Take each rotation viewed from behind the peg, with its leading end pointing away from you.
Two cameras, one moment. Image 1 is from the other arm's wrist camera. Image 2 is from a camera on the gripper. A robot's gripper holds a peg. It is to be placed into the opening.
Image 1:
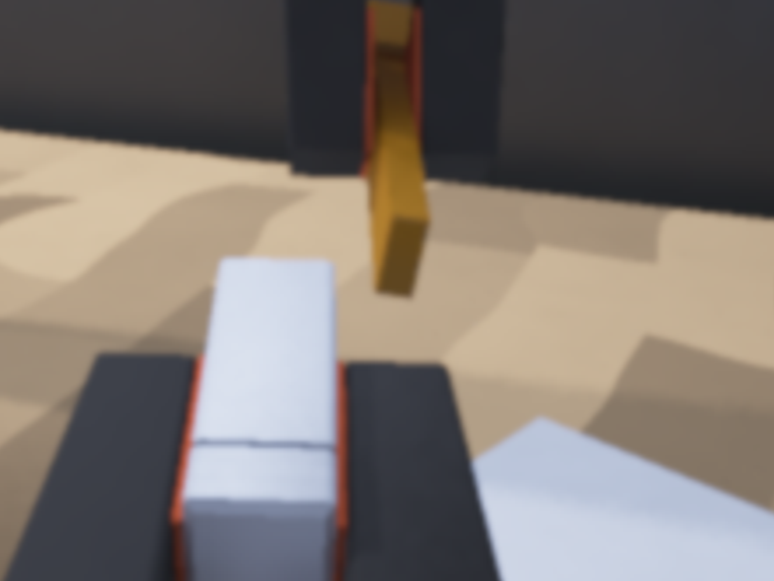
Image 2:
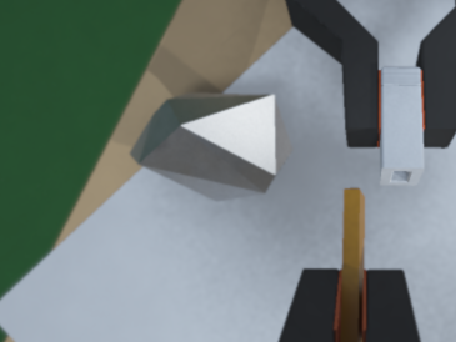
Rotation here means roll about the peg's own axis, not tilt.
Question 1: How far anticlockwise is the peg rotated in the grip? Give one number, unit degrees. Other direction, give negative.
+7

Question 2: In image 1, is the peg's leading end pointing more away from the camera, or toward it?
Toward

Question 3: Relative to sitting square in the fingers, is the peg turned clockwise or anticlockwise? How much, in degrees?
Anticlockwise, 7°
